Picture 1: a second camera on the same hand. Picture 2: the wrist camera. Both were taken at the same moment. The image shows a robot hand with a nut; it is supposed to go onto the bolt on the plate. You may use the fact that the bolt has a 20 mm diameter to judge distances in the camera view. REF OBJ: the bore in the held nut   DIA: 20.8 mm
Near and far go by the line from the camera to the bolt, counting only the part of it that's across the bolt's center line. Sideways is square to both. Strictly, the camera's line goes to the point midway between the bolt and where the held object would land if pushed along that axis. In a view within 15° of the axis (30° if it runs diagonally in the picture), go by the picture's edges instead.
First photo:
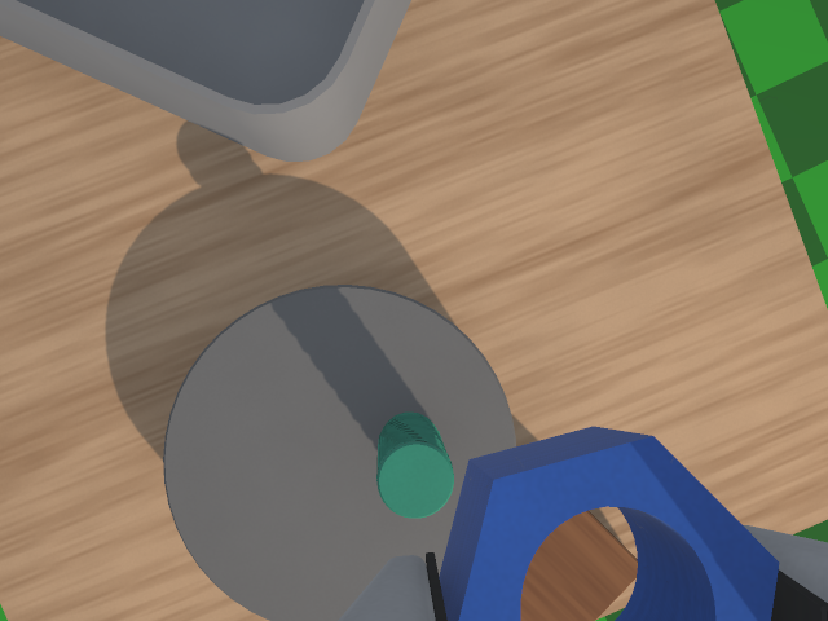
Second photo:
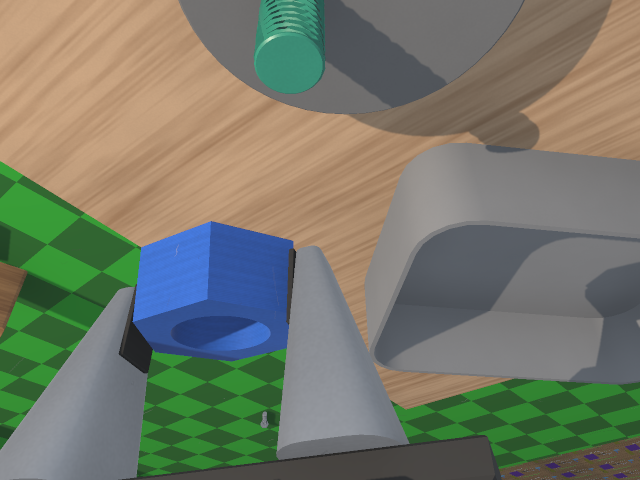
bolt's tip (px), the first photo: (415, 480)
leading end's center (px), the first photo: (563, 558)
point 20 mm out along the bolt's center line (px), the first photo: (421, 514)
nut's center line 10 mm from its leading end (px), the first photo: (592, 586)
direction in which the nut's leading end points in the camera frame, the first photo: [-0.05, 0.16, 0.99]
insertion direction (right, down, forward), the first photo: [-0.05, -0.02, 1.00]
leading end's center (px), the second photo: (223, 263)
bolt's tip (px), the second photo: (289, 65)
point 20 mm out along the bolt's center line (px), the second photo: (287, 112)
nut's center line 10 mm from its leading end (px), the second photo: (222, 303)
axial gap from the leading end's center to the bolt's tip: 56.9 mm
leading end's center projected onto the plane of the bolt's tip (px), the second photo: (243, 106)
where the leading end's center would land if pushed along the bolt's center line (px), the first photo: (484, 443)

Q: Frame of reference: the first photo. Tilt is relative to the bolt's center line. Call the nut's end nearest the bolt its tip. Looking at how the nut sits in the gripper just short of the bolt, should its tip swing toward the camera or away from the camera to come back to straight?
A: Its tip should swing 9° toward the camera.

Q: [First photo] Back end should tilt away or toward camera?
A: away

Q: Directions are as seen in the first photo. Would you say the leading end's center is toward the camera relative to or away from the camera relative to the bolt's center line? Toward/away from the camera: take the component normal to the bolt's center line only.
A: toward
